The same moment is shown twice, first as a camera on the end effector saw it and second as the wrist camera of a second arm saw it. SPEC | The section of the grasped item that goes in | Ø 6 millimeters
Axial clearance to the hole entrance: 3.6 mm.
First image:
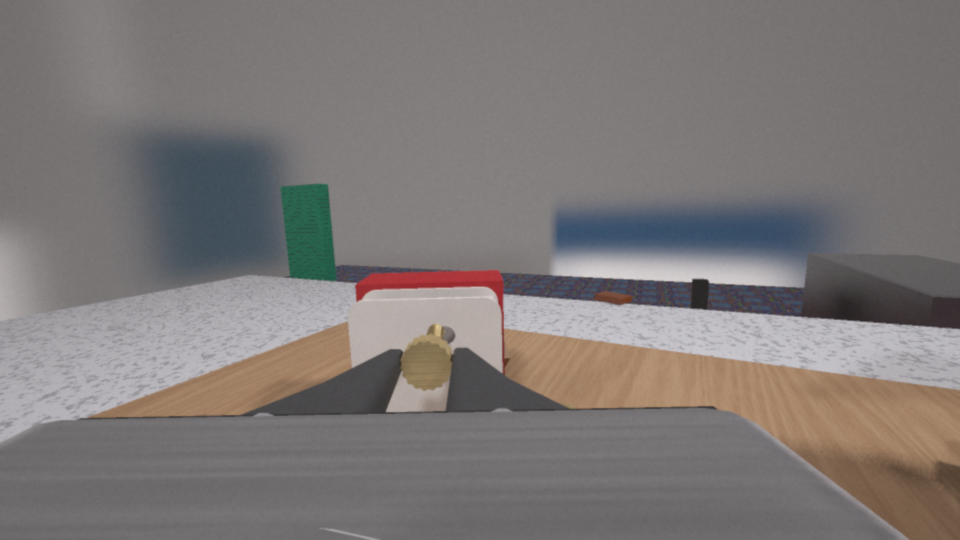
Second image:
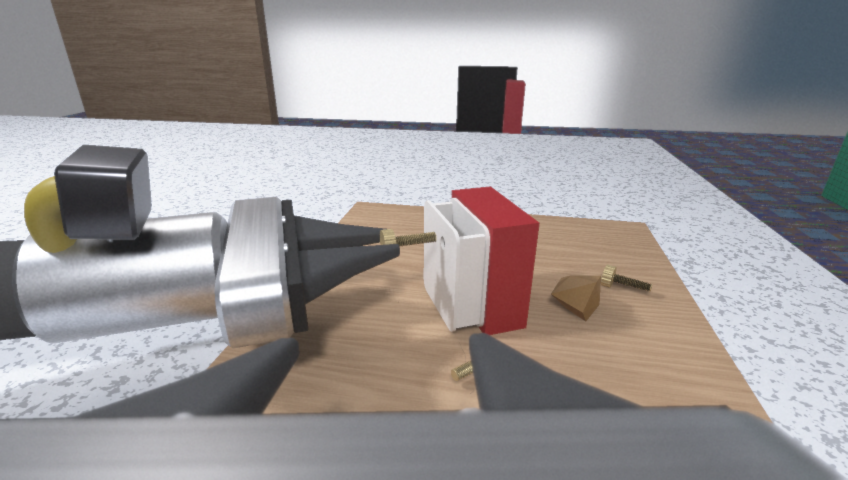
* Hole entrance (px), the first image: (444, 336)
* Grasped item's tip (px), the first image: (436, 331)
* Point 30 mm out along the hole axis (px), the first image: (437, 372)
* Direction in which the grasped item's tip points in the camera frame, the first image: [0.02, -0.16, 0.99]
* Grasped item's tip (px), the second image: (435, 236)
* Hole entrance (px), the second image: (442, 243)
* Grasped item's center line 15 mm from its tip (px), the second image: (408, 240)
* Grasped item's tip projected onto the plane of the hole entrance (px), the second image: (441, 236)
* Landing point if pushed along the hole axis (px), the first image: (437, 328)
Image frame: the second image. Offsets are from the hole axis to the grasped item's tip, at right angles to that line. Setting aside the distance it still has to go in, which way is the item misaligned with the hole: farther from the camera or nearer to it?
Farther
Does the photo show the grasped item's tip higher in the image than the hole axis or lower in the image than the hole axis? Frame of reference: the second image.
Higher
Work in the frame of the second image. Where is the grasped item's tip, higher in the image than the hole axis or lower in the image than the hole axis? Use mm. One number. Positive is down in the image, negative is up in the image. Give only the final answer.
-3.9
